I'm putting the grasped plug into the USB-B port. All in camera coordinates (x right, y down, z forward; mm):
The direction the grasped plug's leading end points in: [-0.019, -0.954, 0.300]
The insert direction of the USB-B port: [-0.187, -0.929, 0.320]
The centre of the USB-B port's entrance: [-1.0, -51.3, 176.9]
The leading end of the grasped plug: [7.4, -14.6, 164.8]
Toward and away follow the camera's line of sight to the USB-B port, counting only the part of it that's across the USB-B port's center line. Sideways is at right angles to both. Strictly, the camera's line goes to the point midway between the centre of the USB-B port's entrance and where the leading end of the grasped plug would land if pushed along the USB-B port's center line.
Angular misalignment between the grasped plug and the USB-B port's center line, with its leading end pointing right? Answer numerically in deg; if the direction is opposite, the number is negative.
10

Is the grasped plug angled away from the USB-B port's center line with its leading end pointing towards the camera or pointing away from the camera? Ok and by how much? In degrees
0°

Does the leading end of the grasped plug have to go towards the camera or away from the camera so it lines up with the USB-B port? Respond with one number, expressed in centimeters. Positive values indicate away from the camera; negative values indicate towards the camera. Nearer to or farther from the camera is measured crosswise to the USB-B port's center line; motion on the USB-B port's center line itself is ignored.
-0.06

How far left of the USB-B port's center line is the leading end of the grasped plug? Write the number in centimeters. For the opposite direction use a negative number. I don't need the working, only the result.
-0.09
